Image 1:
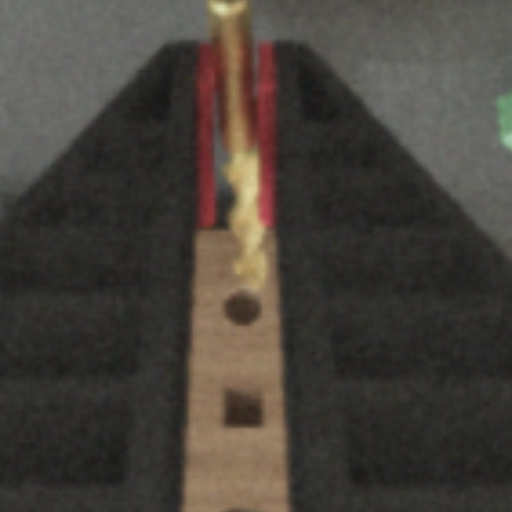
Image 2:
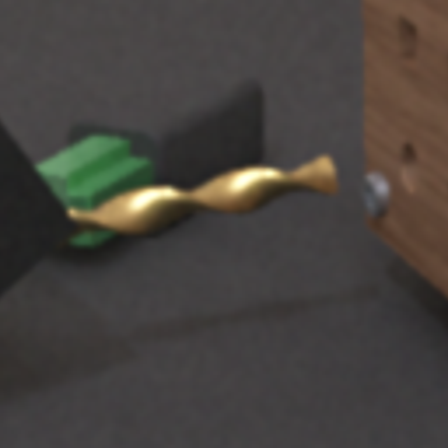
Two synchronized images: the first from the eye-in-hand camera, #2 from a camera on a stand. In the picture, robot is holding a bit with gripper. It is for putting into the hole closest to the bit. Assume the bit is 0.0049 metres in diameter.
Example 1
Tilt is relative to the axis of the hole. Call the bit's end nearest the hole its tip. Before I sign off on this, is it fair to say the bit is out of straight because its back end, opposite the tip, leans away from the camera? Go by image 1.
Yes

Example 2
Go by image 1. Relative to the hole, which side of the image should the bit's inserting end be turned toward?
Left

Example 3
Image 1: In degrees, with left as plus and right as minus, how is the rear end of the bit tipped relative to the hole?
+3°

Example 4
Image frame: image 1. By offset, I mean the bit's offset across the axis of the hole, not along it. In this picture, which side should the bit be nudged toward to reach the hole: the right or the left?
It should be nudged toward the left.

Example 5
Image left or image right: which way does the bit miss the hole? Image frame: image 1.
Image right

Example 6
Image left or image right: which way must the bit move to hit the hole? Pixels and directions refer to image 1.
Image left
